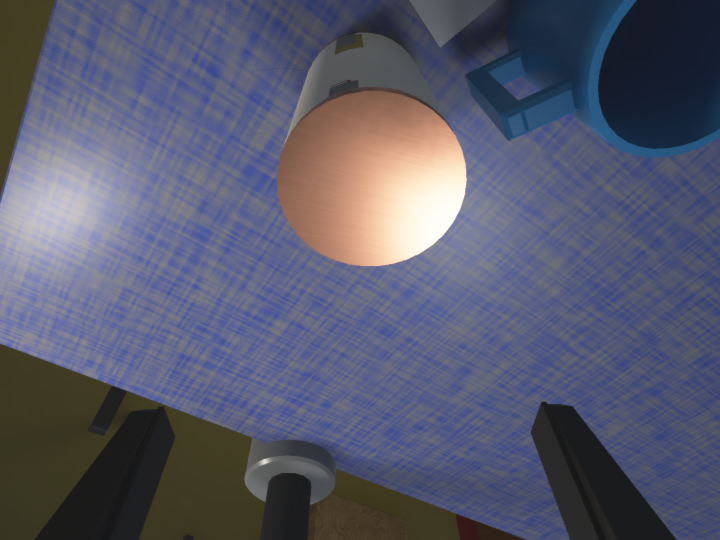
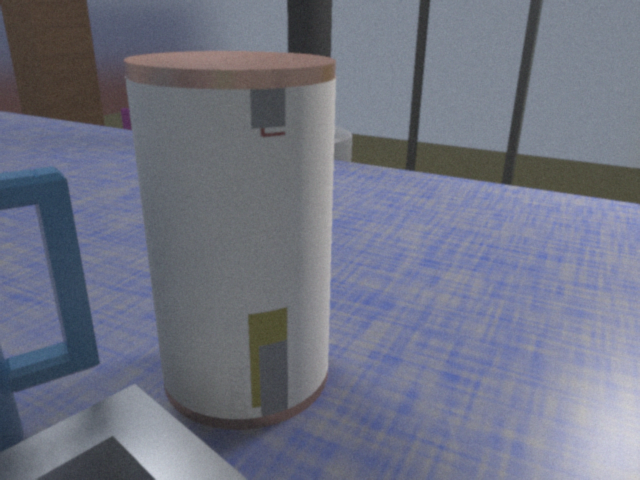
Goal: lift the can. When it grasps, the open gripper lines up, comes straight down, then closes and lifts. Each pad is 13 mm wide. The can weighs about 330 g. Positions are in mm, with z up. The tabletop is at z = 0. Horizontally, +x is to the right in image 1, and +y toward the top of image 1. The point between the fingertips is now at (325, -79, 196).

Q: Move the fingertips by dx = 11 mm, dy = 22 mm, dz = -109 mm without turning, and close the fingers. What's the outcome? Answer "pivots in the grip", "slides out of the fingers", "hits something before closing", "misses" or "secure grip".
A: secure grip

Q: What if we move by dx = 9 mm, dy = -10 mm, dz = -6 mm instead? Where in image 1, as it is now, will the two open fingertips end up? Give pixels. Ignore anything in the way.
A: (220, 425) and (553, 421)

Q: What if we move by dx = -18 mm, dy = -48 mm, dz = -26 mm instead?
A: (174, 445) and (432, 441)

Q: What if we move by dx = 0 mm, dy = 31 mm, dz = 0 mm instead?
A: (135, 330) and (566, 326)

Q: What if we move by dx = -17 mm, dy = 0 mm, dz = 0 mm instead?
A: (104, 422) and (470, 417)
